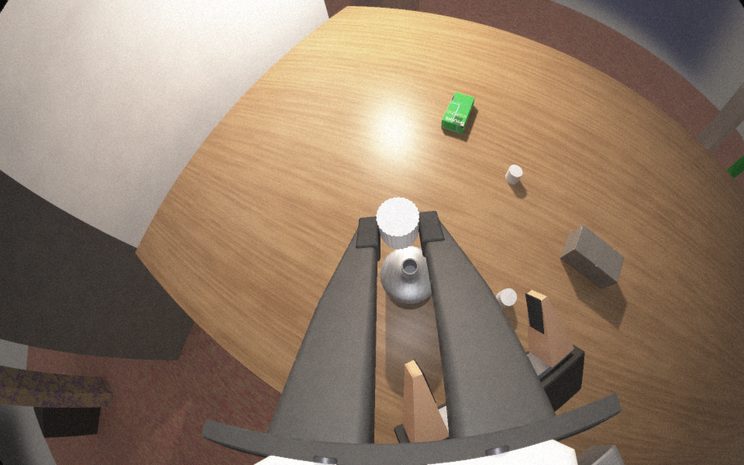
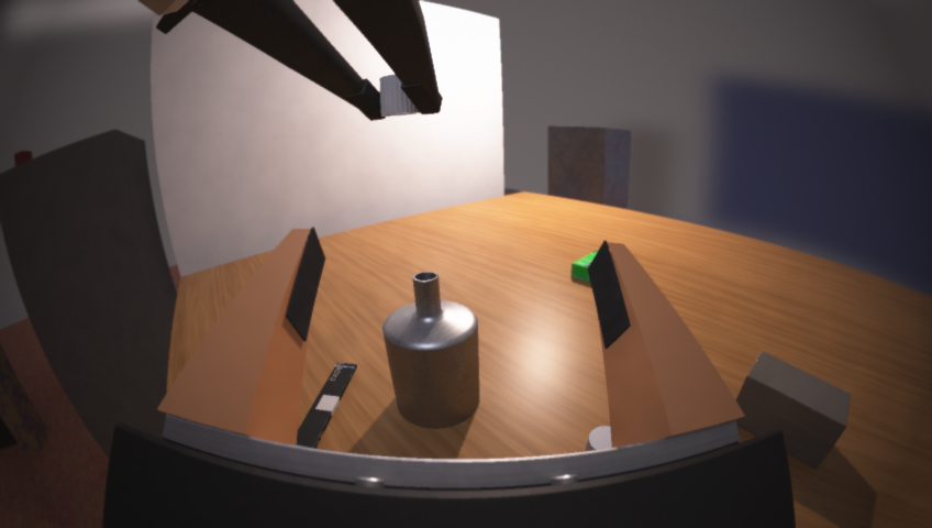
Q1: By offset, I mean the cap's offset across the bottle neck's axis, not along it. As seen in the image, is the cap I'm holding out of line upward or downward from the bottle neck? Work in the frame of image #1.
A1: downward
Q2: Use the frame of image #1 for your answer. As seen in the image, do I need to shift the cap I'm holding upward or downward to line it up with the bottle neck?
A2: upward
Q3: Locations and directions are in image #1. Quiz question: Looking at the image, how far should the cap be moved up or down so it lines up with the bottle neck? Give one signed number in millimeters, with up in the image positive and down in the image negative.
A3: +3 mm
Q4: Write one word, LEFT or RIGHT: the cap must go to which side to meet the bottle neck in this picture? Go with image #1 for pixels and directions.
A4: RIGHT
